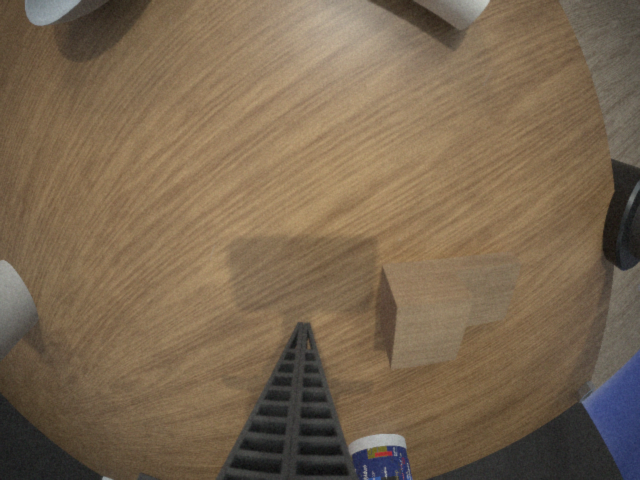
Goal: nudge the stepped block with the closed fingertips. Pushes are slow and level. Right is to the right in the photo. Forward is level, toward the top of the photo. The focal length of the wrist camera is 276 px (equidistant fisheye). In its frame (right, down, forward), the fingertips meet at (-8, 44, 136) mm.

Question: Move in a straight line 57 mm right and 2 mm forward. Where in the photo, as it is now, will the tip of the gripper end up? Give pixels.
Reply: (412, 321)

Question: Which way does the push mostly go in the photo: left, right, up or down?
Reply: right

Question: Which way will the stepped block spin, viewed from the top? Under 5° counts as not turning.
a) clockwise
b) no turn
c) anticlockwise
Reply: b
